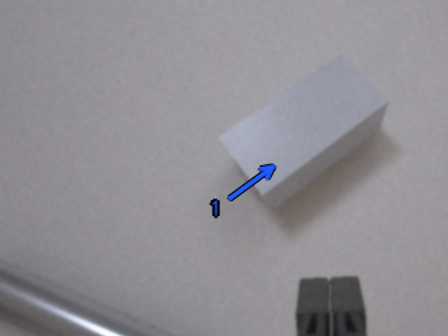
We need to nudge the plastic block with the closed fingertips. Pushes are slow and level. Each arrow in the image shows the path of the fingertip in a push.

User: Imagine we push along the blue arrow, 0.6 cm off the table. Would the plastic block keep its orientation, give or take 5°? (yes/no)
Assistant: yes
